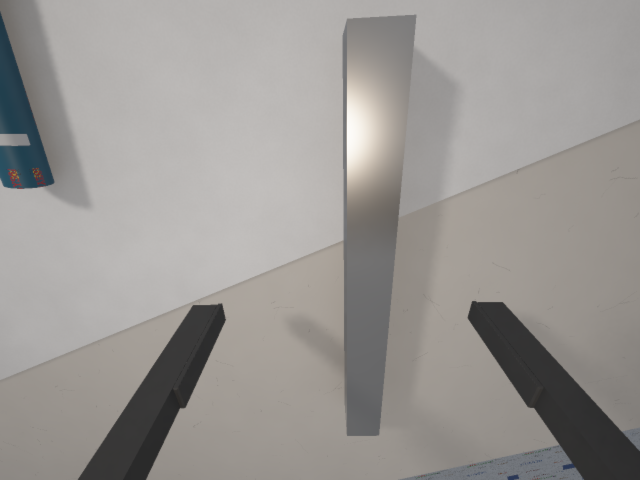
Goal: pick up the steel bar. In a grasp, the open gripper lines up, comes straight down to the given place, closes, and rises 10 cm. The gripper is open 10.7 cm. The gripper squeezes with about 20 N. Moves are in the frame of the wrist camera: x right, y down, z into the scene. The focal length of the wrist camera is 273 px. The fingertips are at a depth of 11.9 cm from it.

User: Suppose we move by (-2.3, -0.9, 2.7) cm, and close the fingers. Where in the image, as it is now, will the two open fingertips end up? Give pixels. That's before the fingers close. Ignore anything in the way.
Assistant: (198, 282) and (397, 280)

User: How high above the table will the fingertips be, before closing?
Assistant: 0.3 cm

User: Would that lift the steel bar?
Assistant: Yes

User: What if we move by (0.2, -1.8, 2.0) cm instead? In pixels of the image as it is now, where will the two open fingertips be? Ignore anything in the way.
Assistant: (240, 267) and (450, 264)

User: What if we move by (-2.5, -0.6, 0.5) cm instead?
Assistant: (174, 294) and (408, 291)
